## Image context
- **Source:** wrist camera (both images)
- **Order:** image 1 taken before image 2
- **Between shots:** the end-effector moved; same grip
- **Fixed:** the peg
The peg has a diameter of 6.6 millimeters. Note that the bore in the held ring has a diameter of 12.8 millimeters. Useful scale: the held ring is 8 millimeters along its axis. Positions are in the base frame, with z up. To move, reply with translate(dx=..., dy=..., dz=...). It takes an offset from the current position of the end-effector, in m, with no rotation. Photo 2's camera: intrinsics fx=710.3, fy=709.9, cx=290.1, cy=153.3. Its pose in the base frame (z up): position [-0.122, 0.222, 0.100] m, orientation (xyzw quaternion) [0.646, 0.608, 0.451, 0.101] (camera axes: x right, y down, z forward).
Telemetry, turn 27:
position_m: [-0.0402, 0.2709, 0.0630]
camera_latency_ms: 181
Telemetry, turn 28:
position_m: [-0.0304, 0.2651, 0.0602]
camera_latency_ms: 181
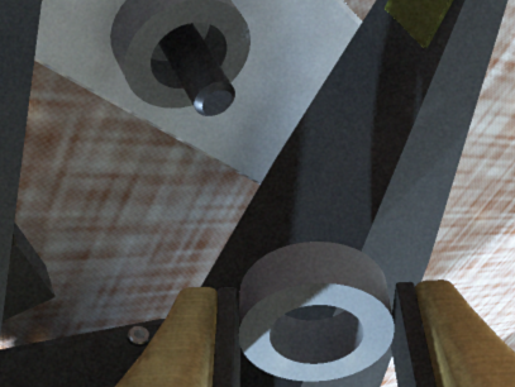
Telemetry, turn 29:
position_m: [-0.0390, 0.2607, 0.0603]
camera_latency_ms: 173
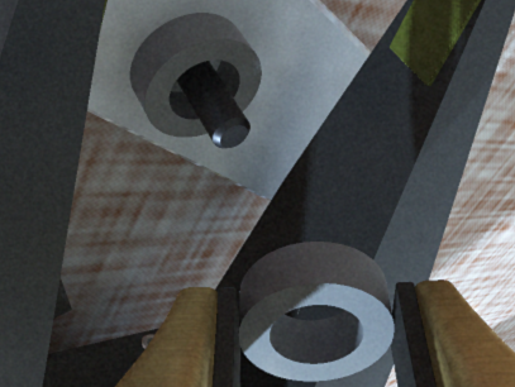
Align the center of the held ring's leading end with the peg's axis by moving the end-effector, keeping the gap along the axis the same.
translate(dx=-0.0066, dy=-0.0010, dz=0.0000)
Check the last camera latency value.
173 ms
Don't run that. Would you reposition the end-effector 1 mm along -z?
translate(dx=0.0000, dy=0.0000, dz=-0.0010)
